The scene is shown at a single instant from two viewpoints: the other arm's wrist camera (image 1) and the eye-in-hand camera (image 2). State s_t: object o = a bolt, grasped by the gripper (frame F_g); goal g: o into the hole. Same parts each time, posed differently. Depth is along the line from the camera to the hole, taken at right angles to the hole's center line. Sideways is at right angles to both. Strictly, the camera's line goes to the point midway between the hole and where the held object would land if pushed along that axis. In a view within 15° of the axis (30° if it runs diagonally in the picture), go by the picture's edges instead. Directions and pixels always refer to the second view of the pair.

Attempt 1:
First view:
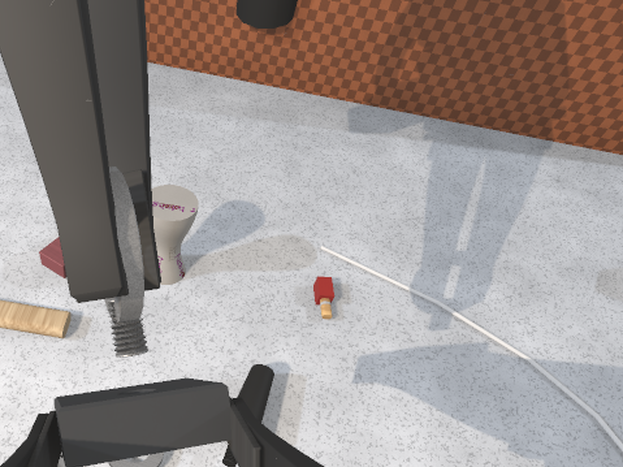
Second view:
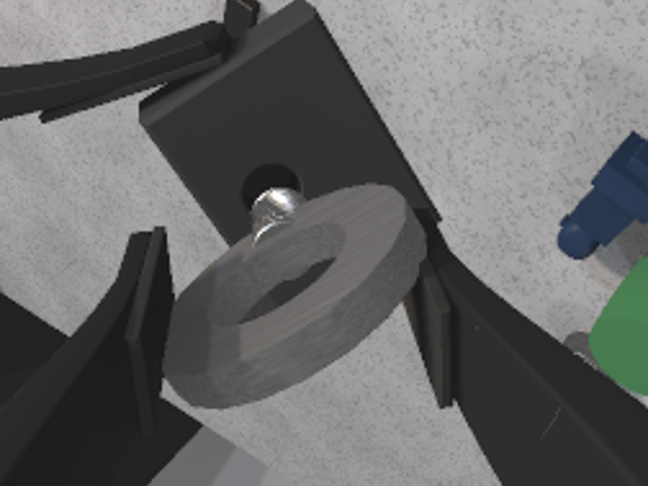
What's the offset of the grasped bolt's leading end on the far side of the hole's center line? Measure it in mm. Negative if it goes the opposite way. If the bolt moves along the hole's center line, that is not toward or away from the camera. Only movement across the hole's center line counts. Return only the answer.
0.0
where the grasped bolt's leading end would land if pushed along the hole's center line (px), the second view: (271, 193)
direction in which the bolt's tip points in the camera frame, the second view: [-0.06, -0.34, 0.94]

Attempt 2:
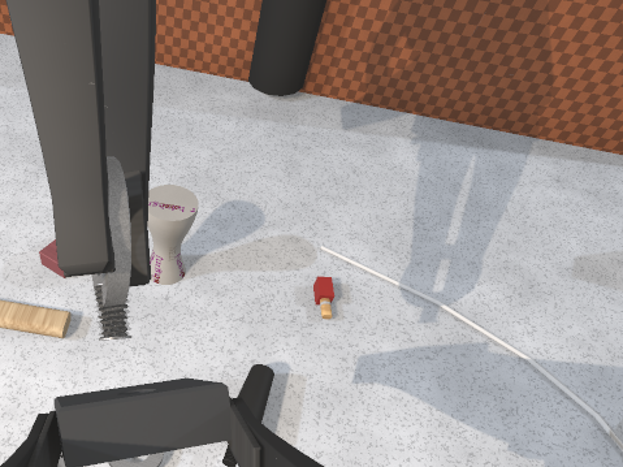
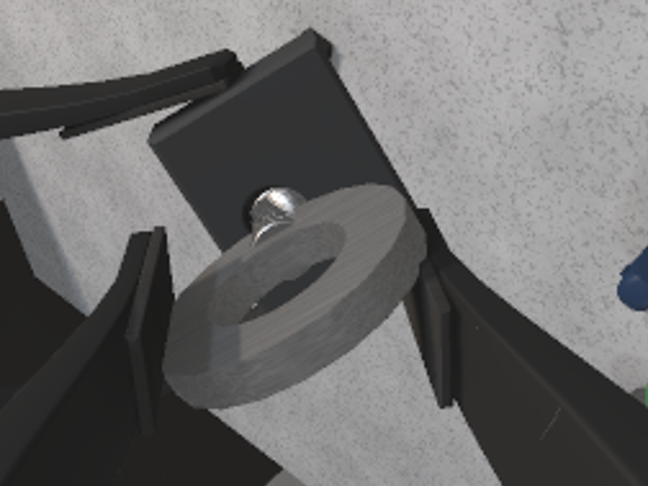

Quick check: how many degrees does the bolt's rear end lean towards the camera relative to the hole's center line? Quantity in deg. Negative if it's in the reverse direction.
-3.1

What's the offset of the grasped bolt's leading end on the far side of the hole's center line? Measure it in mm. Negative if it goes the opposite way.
-4.8
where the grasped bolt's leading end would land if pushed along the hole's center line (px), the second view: (278, 188)
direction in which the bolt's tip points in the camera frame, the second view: [-0.06, -0.34, 0.94]
